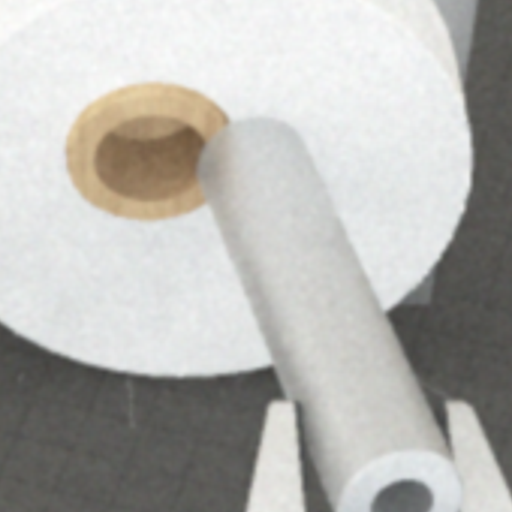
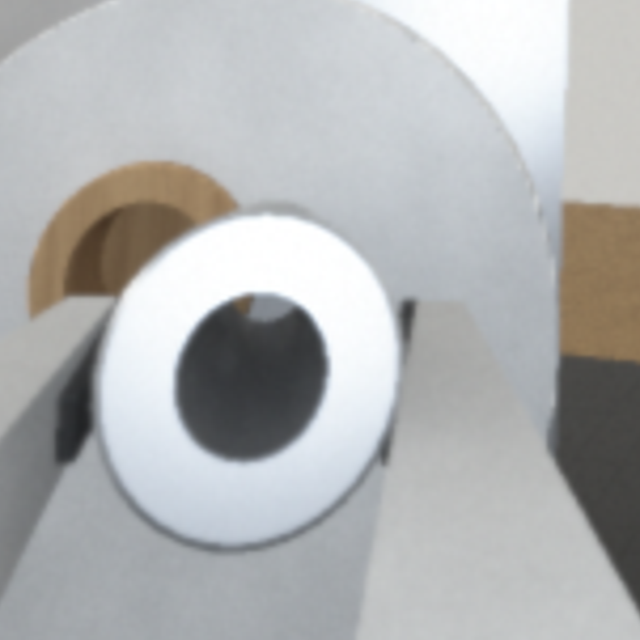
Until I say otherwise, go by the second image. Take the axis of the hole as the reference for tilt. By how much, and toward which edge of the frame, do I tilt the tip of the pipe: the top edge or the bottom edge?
8° toward the top edge

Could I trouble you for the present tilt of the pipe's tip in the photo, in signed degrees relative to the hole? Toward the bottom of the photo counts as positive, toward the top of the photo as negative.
+8°

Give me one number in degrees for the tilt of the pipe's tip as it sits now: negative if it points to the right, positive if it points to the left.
+9°

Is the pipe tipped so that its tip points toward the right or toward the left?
Its tip points toward the left.

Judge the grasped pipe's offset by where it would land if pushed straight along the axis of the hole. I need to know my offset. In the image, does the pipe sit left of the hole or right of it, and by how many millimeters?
Right of it, 20.8 mm

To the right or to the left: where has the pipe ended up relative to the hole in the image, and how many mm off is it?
To the right, 20.8 mm
